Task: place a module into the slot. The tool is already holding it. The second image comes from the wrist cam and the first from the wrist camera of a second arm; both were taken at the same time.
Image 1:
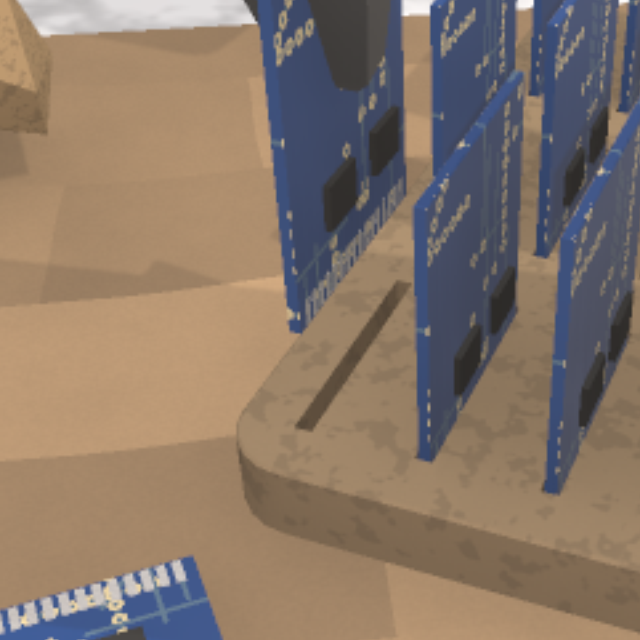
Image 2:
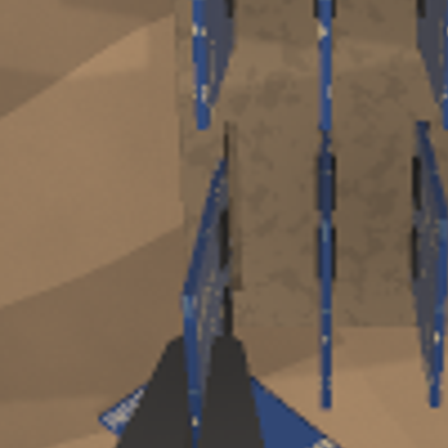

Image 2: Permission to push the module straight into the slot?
Yes. It's lined up and straight, so slide it straight in.
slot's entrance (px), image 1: (357, 350)
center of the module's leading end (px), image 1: (351, 259)
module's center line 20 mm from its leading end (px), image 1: (344, 123)
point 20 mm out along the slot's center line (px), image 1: (349, 229)
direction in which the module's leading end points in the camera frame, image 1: [-0.02, 0.75, 0.66]
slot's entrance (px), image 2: (233, 210)
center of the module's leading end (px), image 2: (225, 250)
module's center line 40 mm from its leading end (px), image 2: (198, 390)
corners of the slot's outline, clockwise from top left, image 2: (223, 122), (237, 122), (243, 291), (230, 291)
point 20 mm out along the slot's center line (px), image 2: (222, 264)
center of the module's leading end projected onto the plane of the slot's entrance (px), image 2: (233, 210)
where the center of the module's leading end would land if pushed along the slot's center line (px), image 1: (357, 350)
